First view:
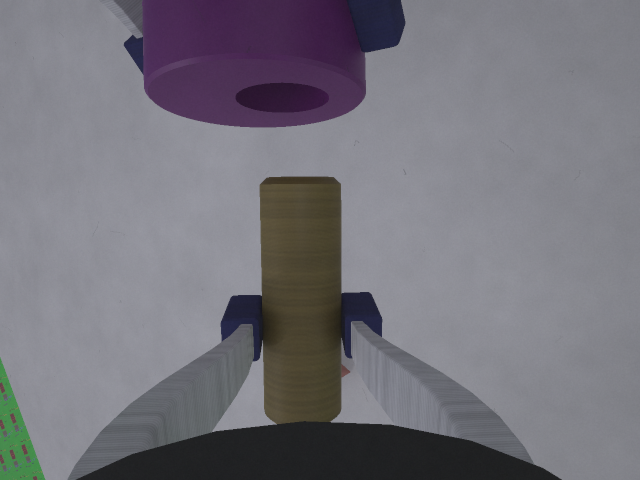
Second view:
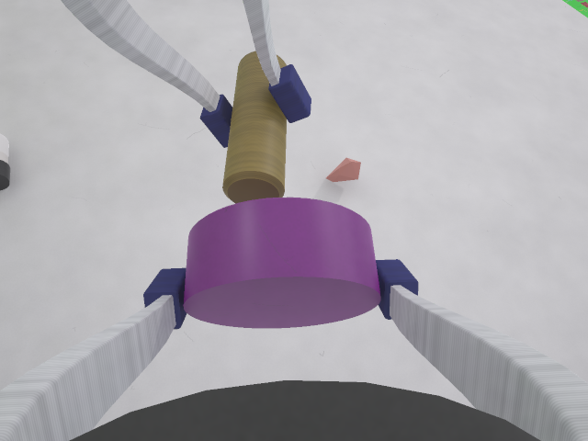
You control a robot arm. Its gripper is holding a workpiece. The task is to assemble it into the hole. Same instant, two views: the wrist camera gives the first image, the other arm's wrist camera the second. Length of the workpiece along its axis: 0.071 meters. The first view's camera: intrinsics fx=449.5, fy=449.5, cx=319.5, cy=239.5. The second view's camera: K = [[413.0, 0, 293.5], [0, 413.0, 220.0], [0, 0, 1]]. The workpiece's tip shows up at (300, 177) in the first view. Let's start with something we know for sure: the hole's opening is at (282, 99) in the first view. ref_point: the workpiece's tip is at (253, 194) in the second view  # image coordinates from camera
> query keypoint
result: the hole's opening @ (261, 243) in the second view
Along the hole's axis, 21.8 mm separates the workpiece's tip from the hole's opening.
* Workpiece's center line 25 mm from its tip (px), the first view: (301, 263)
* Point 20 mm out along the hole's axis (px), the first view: (284, 170)
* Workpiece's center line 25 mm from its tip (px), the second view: (257, 144)
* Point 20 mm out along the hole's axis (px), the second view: (260, 192)
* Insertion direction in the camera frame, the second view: [0.05, 0.90, -0.44]
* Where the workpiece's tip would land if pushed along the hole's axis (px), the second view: (253, 248)
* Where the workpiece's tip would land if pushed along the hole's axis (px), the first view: (298, 101)
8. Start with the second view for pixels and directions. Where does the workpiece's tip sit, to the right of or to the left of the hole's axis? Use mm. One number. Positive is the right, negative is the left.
-3
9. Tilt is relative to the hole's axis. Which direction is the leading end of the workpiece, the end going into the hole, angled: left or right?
left
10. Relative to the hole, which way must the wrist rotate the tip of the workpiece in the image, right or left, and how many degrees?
Right, 4 degrees
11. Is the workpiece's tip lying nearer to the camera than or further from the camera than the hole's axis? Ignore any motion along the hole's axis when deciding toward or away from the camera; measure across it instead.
Further
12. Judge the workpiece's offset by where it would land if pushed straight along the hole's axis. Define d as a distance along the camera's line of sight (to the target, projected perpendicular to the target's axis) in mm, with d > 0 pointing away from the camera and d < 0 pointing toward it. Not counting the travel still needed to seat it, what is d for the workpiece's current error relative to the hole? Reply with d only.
4
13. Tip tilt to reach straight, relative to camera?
5° away from the camera.
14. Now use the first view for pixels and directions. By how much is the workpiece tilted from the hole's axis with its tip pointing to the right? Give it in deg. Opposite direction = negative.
0
